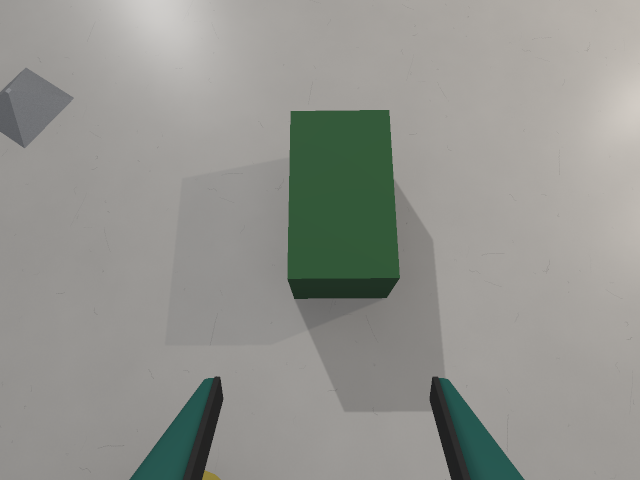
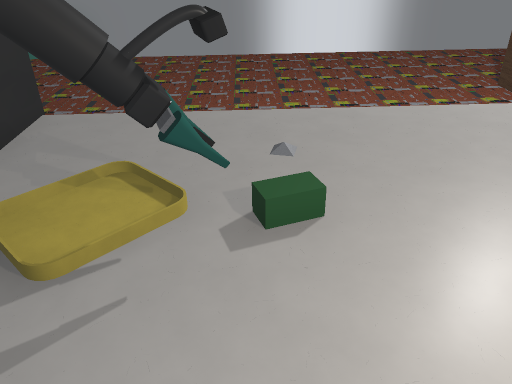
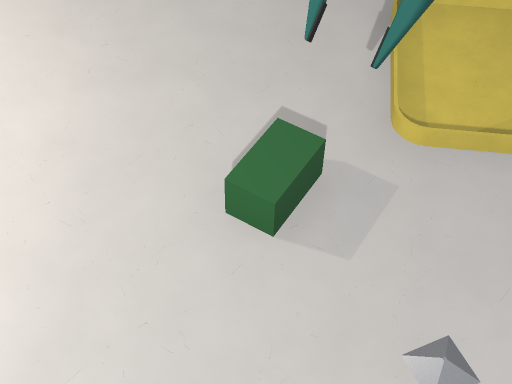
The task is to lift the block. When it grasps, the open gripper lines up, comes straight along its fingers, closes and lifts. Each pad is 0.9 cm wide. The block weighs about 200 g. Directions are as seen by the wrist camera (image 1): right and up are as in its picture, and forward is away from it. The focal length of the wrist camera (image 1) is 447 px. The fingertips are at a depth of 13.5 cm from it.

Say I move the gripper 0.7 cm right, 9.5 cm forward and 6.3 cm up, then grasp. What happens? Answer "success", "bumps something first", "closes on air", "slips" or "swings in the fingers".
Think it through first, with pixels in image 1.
Open fingertips: [275, 205] and [397, 204]
Their height above the table: 3.6 cm
Way in: clear.
The fingers overlap it by 2.1 cm from their tips.
Width at the pads: 5.1 cm
Once gripped, the pads press on it head-on.
Weight: about 200 g
Center of mass: [340, 207]
The pads can hold that.
Answer: success

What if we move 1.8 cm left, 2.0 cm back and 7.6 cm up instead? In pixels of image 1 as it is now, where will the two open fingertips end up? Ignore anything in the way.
[134, 118] and [378, 116]

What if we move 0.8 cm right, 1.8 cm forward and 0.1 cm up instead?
[256, 366] and [440, 366]
